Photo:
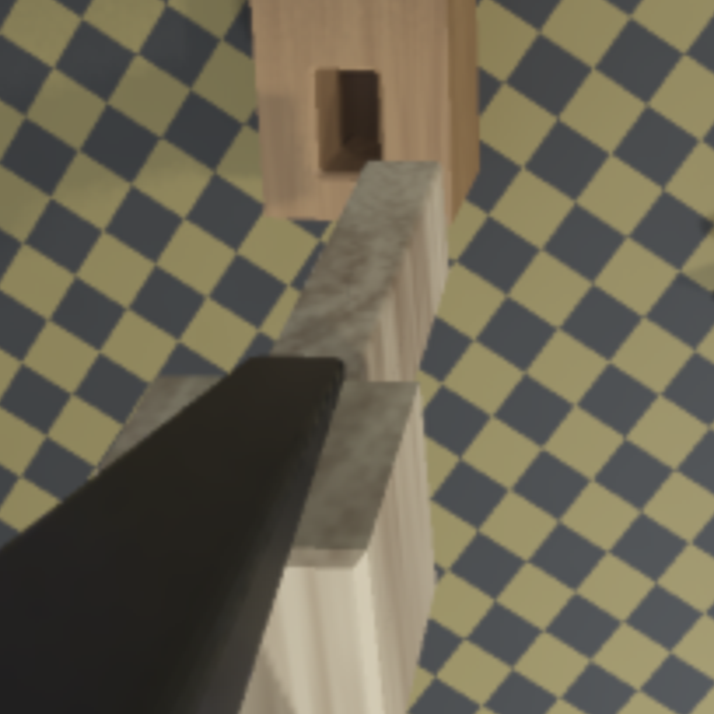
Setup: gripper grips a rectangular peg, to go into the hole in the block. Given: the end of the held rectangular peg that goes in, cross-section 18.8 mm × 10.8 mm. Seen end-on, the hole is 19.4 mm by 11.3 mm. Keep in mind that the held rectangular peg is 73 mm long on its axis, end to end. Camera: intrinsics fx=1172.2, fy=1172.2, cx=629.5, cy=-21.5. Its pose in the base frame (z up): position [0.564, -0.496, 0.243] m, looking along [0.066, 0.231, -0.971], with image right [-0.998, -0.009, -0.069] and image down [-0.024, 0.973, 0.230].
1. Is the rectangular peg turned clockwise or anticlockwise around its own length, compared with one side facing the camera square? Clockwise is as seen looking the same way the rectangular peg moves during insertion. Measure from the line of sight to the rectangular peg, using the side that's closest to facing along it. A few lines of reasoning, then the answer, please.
Across its tip, its midline runs from [378, 214] to [441, 216]
Square to the camera, that would run from [380, 204] to [439, 226]
So it's rolled about 23° anticlockwise
Final answer: Anticlockwise

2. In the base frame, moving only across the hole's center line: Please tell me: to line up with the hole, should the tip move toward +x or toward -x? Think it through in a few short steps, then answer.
Move to the right ≈ -20.3 mm, along [-1.00, -0.01, 0.00]
Move toward the bottom of the picture ≈ -0.3 mm, along [-0.01, 1.00, 0.00]
x: -20.3 × -1.0 + -0.3 × -0.01 = 20.3 mm
Final answer: +x

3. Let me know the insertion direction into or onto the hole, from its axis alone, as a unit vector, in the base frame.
[0.00, 0.00, -1.00]

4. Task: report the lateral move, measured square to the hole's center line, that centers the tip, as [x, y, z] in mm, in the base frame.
[20.3, -0.1, 0.0]

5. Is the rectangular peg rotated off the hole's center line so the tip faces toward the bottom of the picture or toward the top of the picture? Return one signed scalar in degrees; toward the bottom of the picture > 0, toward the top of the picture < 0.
-7

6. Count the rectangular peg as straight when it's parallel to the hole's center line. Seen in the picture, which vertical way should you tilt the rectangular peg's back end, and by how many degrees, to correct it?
Up, 7°

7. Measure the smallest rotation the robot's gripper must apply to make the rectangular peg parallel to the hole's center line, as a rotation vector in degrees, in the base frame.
[7, 2, 0]
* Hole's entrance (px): [346, 124]
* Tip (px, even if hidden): [409, 215]
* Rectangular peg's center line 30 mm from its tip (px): [355, 349]
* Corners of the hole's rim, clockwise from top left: [311, 70], [376, 72], [380, 177], [317, 174]
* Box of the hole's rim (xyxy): [311, 70, 380, 177]
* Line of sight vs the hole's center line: 27°
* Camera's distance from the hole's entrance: 21.2 cm
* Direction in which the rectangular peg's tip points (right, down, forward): [0.04, -0.35, 0.94]
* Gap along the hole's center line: 35.4 mm
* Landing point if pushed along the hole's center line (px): [461, 128]
